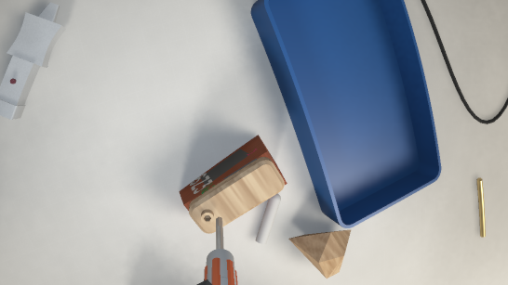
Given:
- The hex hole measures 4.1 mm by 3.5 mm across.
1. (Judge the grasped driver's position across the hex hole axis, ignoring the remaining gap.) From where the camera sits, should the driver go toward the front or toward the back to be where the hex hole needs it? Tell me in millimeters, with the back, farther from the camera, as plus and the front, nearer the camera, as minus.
+3.4 mm

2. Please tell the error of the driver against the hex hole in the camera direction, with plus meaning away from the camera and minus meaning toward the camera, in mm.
-3.4 mm

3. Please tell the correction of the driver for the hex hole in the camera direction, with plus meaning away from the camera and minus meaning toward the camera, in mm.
+3.4 mm

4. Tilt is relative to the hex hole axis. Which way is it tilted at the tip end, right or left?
right

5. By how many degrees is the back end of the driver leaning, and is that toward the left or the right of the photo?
2°, toward the left.

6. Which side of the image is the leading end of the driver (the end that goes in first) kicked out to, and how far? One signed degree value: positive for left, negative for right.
-2°

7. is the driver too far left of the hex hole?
no

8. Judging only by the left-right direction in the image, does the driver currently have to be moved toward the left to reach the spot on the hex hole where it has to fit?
Yes

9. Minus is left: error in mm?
6.0 mm
